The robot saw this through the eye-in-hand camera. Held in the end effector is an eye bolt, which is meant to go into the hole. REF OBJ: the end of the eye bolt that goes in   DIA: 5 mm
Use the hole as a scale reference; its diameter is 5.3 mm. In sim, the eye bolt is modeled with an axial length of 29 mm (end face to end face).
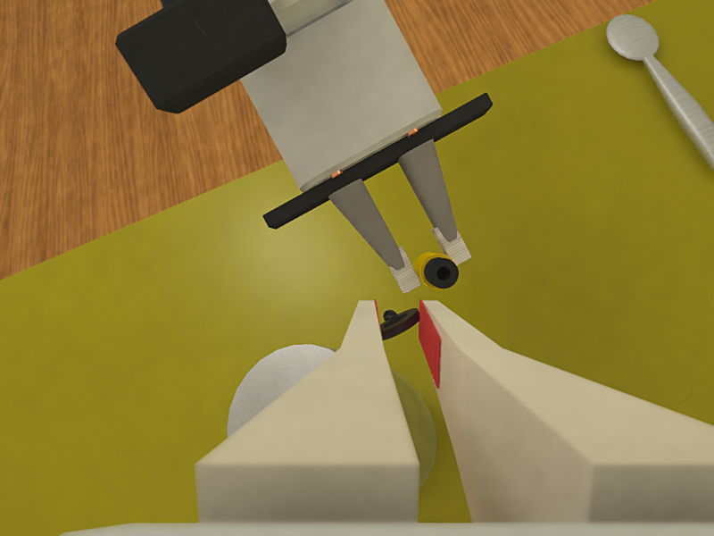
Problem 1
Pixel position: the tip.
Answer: [389, 316]
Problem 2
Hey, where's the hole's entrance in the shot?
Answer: [443, 273]
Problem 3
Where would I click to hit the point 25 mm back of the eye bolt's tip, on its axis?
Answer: [399, 326]
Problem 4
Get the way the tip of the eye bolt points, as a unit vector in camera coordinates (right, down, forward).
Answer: [-0.06, -0.03, 1.00]
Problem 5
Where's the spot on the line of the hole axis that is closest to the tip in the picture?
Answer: [444, 273]
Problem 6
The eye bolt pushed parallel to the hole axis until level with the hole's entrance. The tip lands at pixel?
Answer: [389, 315]
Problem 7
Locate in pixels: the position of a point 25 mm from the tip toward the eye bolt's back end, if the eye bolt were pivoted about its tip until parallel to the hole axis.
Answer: [394, 327]
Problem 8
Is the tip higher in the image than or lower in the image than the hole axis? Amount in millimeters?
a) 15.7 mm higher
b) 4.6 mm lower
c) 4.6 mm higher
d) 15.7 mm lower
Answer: d
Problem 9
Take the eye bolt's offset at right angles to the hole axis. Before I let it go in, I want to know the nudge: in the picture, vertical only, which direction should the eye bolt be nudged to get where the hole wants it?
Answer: Up
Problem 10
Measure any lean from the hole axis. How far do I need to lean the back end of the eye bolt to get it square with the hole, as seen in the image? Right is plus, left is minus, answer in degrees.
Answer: -3°
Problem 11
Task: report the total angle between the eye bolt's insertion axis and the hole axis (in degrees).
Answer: 3°
